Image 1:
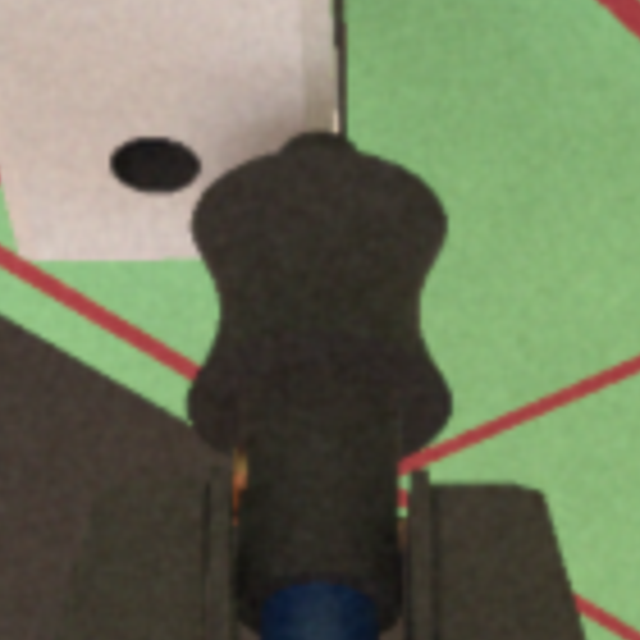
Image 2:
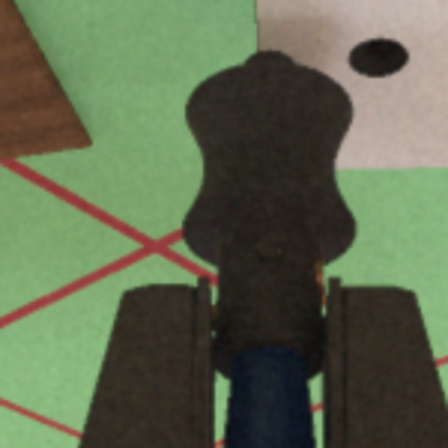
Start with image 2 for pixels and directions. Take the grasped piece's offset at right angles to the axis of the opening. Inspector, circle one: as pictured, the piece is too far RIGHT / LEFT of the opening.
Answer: Left
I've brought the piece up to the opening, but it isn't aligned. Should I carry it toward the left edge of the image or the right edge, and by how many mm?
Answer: The right edge, 8.9 mm
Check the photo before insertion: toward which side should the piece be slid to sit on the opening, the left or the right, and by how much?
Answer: The right, 8.9 mm
